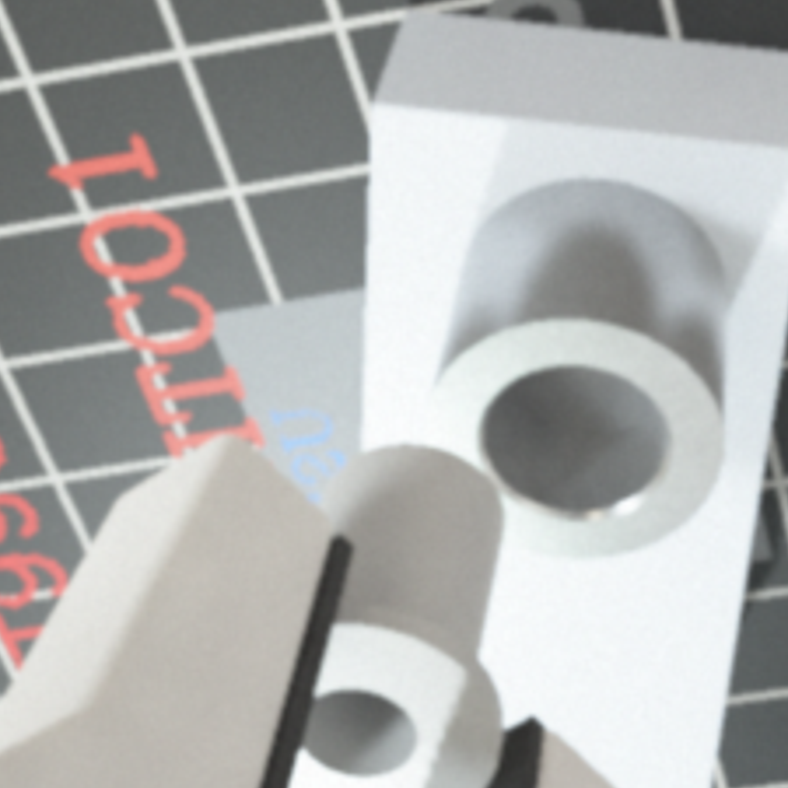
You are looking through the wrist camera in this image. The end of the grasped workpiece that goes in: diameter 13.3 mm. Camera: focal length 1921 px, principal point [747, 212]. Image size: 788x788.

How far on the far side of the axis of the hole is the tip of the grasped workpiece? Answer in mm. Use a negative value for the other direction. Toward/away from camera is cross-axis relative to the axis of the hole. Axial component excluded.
-12.7

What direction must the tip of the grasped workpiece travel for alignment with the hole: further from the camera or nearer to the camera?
Further
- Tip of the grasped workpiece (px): [415, 516]
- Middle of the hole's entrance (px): [574, 444]
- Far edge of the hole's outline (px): [560, 515]
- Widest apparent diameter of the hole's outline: 184 px
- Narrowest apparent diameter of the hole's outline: 146 px
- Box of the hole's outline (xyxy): [482, 369, 666, 516]
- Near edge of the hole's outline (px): [588, 371]
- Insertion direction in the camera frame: [0.00, -0.51, 0.86]
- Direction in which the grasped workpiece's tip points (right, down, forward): [0.02, -0.49, 0.87]
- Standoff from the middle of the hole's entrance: 27.3 mm
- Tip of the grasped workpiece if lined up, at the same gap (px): [546, 665]
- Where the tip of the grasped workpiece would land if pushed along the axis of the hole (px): [463, 306]
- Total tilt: 2°
